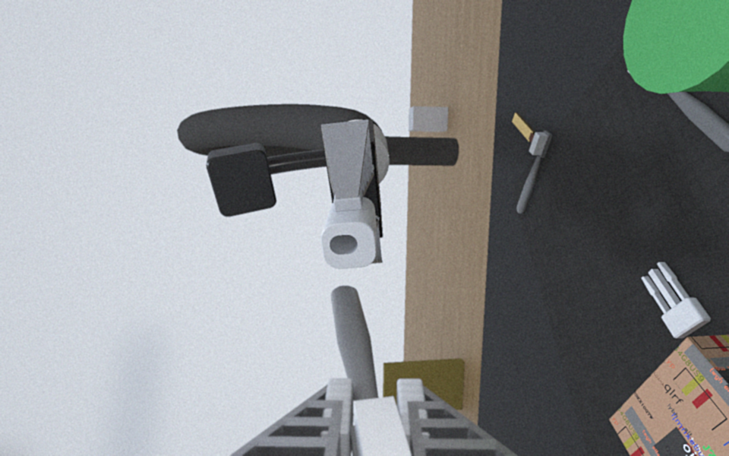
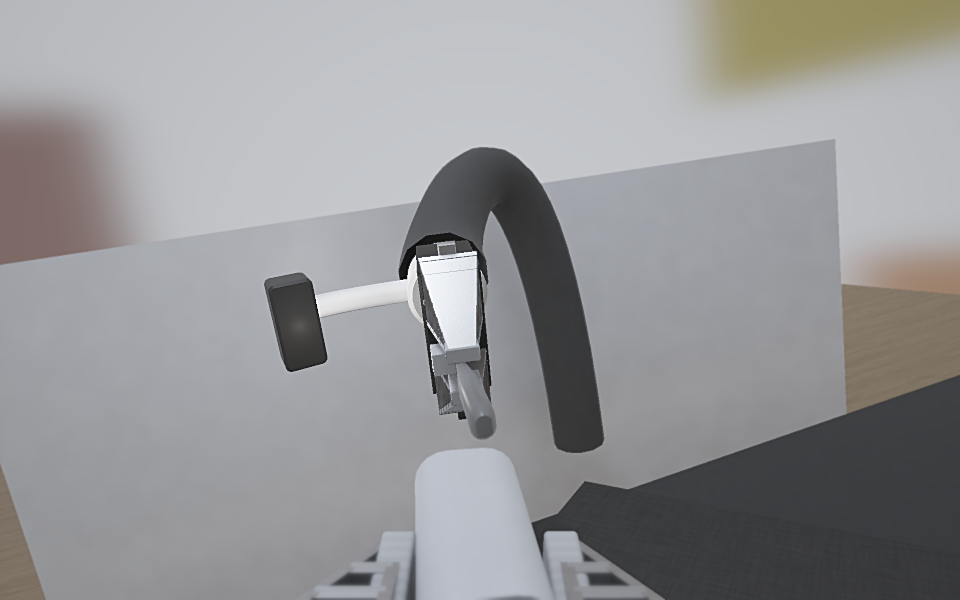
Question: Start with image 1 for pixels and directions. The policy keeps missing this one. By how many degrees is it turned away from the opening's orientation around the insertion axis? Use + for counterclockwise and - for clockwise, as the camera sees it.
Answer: -5°

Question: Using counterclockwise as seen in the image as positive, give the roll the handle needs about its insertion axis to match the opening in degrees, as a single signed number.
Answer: 5

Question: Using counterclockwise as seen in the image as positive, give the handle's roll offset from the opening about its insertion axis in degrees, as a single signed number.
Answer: -5

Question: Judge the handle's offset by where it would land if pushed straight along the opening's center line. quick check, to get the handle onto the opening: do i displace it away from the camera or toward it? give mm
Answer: toward the camera, 8.4 mm

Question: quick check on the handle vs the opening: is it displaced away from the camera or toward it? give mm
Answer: away from the camera, 8.4 mm

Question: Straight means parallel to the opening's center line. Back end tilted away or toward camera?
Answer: toward

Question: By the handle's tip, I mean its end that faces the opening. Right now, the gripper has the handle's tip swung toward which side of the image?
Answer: Left

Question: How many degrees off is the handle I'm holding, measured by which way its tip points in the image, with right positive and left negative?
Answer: -9°

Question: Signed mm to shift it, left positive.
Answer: 3.2 mm
